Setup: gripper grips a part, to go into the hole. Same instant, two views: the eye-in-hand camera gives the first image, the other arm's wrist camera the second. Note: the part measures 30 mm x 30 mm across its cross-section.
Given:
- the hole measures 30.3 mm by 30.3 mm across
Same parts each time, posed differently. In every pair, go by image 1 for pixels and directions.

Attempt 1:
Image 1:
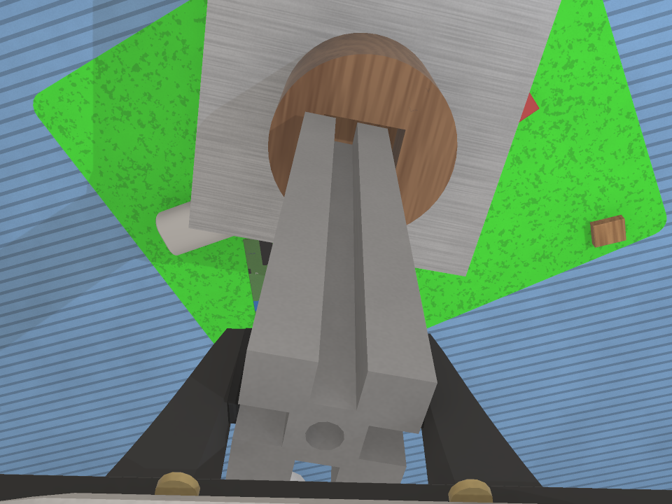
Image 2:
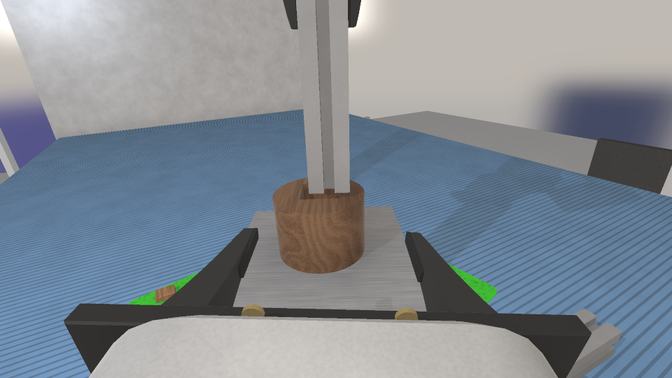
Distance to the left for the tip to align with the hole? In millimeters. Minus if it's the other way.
-7
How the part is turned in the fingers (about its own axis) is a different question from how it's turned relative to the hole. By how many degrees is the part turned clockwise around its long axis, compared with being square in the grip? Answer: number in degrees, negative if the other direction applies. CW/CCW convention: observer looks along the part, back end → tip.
10
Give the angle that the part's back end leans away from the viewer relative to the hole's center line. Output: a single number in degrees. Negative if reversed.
0
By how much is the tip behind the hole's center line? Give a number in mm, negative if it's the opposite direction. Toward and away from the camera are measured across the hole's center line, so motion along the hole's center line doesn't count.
-2

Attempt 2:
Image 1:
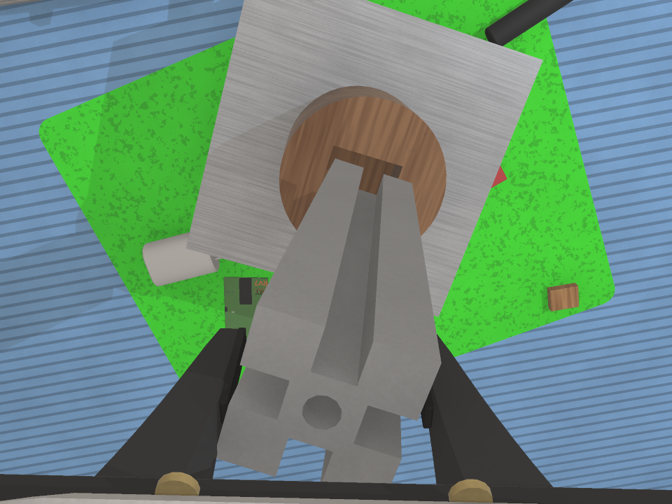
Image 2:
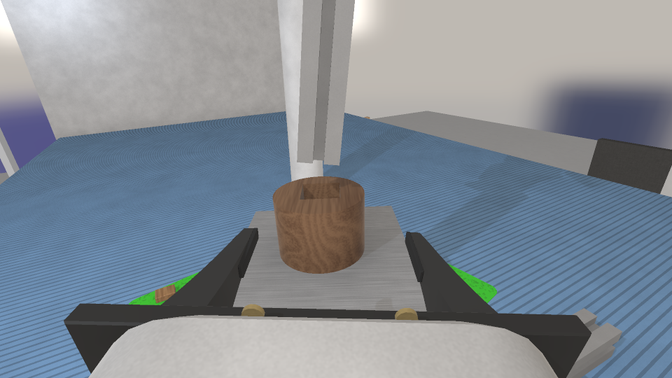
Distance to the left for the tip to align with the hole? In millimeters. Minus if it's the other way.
0
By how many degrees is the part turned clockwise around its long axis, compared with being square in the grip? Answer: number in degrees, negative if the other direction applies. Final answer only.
15
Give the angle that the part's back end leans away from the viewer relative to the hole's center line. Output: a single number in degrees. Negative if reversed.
-4
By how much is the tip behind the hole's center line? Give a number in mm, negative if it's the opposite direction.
0

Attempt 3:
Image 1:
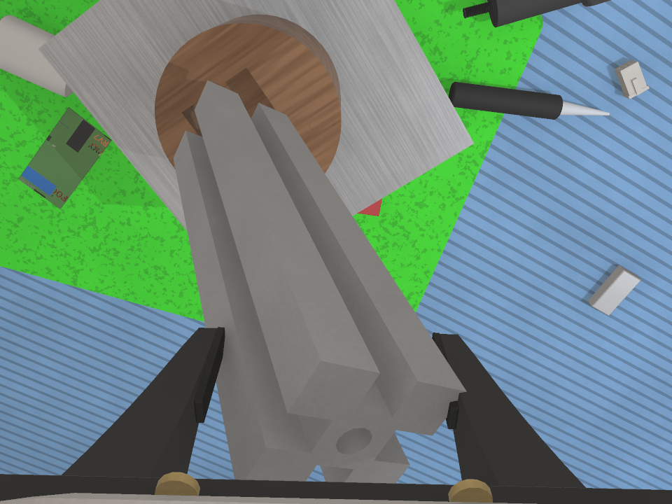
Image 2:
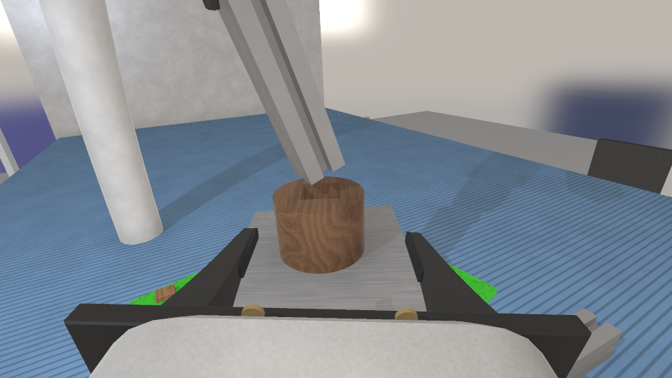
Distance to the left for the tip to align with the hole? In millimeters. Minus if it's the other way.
0
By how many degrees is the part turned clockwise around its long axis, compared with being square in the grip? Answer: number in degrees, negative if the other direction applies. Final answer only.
28
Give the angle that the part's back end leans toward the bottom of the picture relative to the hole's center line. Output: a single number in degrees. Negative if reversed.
9
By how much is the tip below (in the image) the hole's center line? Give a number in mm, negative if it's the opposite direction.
0

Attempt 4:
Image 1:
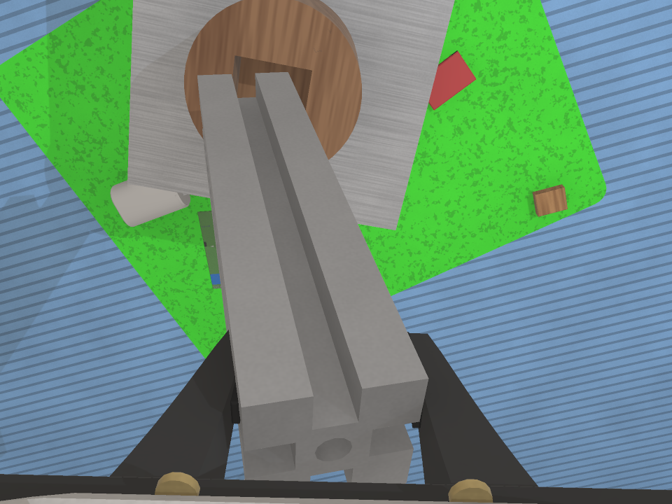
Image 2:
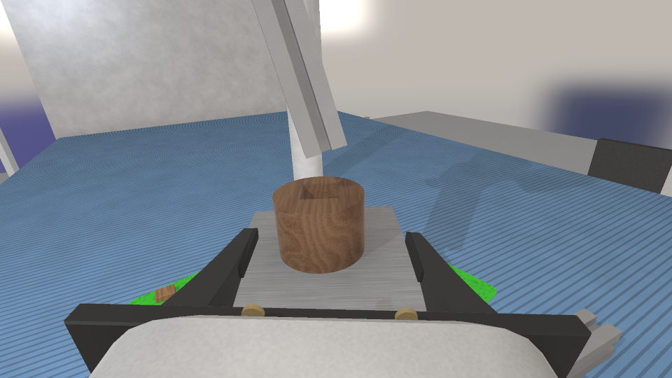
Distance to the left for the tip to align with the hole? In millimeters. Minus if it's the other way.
-4
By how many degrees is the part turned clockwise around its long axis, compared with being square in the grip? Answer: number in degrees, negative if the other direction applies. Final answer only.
1
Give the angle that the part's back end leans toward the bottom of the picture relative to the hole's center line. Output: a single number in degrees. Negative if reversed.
11
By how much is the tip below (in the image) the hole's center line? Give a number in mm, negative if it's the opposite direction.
-2

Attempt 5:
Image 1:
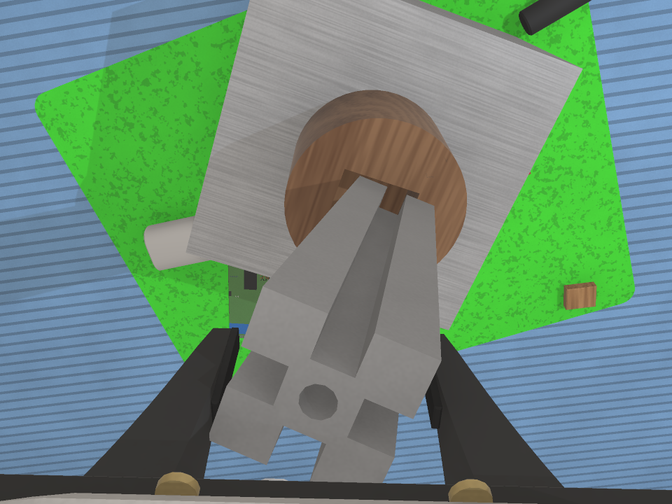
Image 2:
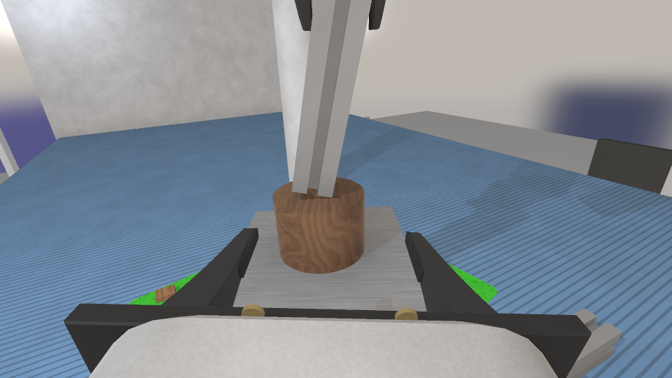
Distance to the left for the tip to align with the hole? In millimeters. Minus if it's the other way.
5
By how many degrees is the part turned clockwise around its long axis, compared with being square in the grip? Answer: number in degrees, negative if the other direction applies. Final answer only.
19
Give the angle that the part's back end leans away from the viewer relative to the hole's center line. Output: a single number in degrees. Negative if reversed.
-13
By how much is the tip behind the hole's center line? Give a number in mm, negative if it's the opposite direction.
3
